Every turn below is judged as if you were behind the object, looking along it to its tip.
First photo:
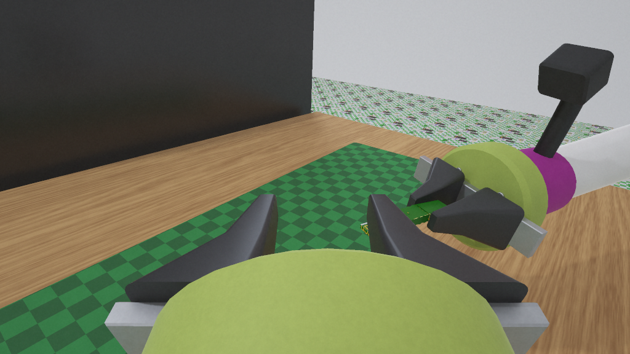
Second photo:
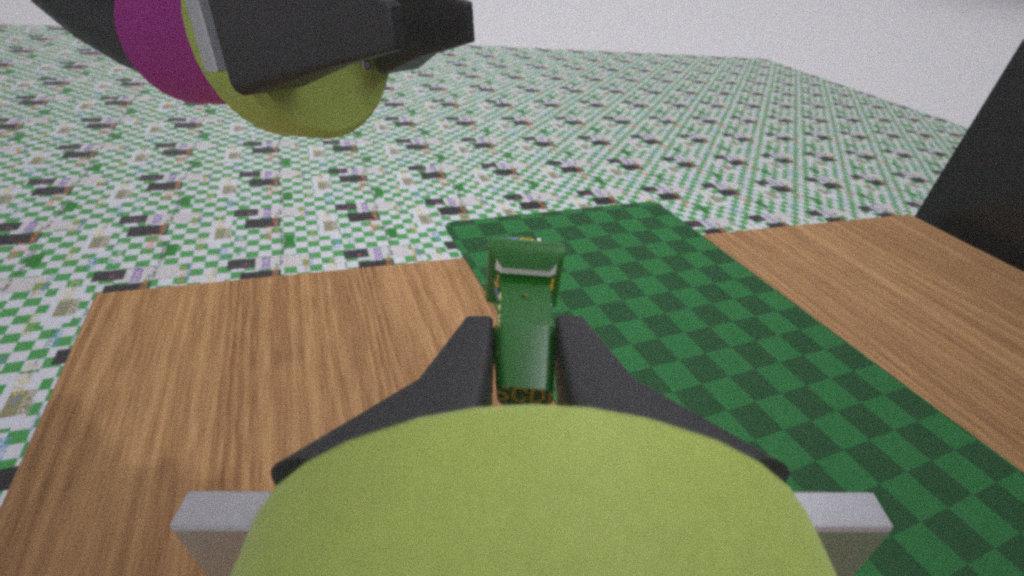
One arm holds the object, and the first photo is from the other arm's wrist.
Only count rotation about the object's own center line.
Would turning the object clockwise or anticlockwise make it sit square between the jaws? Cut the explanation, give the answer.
Anticlockwise
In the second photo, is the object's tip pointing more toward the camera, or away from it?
Away
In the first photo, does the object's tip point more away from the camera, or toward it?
Toward
